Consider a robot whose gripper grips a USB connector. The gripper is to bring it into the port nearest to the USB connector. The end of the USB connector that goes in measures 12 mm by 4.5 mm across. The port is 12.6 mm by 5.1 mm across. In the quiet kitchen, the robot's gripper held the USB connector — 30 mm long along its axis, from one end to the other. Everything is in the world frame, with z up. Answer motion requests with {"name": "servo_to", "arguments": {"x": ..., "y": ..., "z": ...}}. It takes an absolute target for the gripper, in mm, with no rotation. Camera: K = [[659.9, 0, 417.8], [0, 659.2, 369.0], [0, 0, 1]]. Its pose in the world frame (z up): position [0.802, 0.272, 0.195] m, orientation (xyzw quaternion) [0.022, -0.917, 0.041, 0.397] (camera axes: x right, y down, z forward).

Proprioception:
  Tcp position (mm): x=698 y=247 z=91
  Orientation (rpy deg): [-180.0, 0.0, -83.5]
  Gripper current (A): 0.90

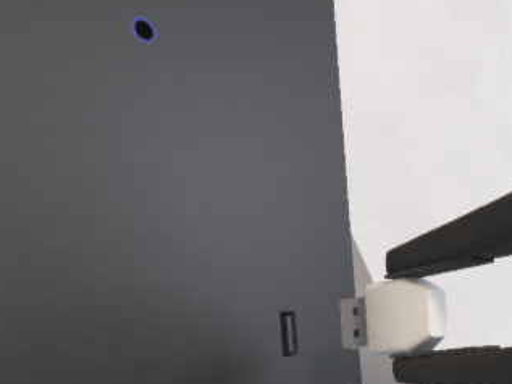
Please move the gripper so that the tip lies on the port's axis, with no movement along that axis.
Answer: {"name": "servo_to", "arguments": {"x": 698, "y": 247, "z": 91}}
